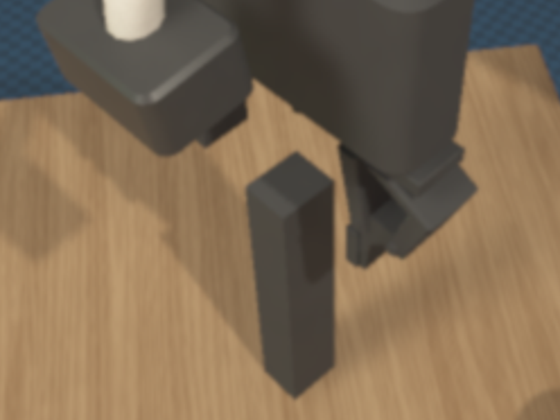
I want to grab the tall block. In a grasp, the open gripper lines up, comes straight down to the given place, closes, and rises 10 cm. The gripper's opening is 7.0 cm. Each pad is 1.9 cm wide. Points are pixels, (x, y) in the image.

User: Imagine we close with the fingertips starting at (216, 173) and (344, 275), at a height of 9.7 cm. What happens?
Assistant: It's held firmly, and lifts cleanly.
